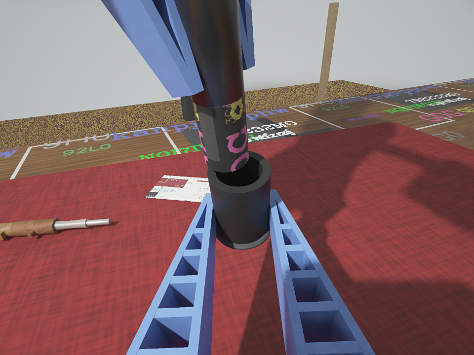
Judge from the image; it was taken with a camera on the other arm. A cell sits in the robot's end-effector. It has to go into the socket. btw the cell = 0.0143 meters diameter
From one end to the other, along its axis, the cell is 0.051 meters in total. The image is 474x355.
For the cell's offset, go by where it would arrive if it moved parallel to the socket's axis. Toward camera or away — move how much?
3.8 mm toward the camera.
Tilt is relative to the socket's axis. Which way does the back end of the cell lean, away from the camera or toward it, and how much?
Toward the camera, 2 degrees.
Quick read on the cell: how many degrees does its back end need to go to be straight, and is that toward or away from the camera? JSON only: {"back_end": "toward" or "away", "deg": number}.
{"back_end": "away", "deg": 2}
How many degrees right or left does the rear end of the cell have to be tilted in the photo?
2° right.
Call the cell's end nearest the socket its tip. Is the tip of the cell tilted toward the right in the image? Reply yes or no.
yes
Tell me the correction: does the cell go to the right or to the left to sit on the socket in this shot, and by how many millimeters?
To the right, 3.5 millimeters
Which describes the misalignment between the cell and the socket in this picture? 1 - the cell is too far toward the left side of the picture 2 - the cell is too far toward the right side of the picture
1
